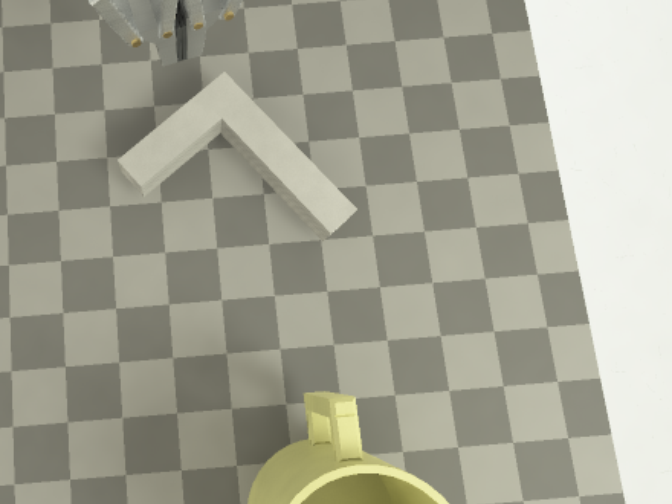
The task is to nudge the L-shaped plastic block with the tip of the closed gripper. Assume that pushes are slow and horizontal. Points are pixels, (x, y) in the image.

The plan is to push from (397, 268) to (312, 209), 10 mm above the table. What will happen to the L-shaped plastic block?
It slides along with almost no turn.

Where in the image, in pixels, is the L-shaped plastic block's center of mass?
(237, 153)
